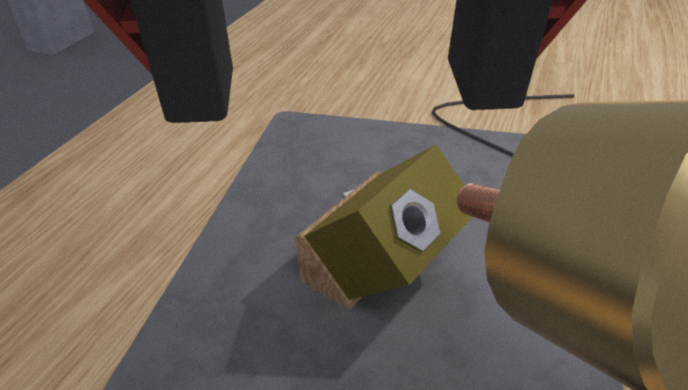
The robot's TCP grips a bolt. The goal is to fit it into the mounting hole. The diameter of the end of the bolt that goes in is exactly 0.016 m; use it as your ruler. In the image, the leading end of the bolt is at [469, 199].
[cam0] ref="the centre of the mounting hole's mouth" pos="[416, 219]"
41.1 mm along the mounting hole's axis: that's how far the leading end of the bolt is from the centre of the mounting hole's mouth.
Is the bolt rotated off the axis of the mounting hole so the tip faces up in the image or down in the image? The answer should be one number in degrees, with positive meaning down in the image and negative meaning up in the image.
-19
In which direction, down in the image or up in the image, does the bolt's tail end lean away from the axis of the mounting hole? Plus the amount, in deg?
Down, 19°
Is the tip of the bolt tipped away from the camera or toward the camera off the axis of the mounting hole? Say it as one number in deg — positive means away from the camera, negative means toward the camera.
+22
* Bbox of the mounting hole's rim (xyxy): [404, 205, 428, 234]
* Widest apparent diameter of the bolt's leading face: 29 px
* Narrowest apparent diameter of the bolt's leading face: 25 px
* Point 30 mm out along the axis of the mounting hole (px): [454, 205]
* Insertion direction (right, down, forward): [-0.53, 0.28, 0.80]
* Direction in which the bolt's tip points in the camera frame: [-0.32, -0.14, 0.94]
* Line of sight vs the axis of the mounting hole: 43°
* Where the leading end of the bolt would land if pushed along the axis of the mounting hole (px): [416, 219]
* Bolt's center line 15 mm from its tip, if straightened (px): [492, 190]
